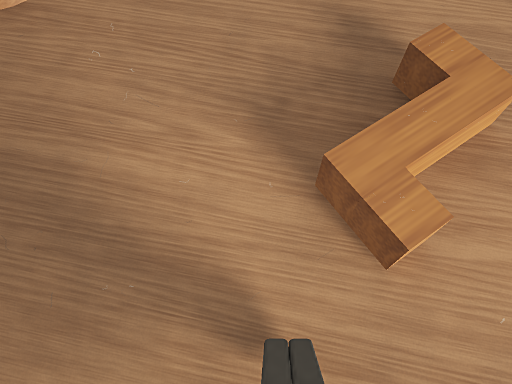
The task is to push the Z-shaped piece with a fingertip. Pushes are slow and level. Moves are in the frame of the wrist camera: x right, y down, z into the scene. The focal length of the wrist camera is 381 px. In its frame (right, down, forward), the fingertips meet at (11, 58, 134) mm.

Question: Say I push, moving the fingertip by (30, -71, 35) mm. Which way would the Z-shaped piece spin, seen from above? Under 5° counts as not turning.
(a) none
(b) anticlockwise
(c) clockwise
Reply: c
